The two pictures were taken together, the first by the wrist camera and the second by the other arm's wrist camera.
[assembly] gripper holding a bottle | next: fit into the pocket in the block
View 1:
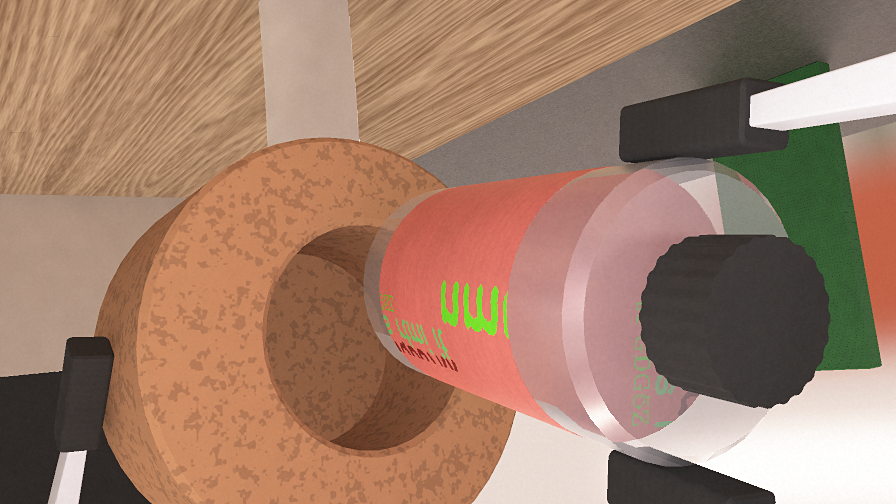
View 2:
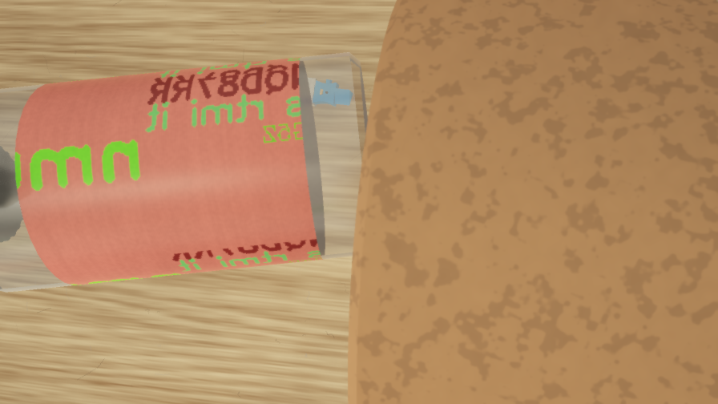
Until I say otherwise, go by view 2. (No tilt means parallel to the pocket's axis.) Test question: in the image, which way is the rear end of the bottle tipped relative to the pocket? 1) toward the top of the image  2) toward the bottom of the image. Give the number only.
2
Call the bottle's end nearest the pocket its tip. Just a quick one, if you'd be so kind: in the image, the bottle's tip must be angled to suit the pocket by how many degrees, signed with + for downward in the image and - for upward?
+10°
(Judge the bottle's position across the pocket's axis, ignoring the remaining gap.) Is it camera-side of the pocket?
No.
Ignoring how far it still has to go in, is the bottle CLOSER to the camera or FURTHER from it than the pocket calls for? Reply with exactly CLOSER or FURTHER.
FURTHER
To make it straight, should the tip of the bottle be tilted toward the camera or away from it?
The tip should be tilted 12° toward the camera.
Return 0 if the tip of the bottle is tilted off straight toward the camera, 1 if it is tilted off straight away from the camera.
1
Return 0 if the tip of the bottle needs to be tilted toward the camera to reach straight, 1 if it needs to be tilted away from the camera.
0
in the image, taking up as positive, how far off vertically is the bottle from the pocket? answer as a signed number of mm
+13.8 mm
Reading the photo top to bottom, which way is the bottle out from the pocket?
Toward the top
